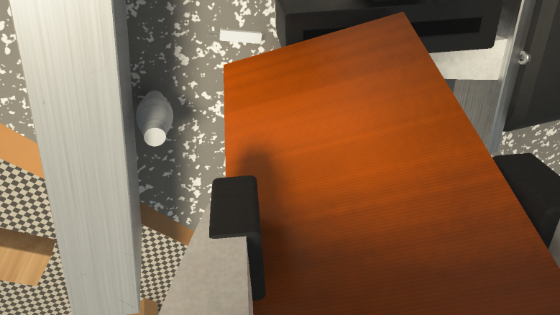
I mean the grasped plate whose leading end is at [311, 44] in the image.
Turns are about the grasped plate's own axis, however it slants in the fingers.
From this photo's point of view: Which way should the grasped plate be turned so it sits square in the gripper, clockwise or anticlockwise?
clockwise
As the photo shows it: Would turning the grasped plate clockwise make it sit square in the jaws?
yes
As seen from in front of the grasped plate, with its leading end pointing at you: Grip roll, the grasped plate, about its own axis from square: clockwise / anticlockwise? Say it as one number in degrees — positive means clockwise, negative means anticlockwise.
15
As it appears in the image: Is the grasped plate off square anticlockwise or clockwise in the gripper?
anticlockwise
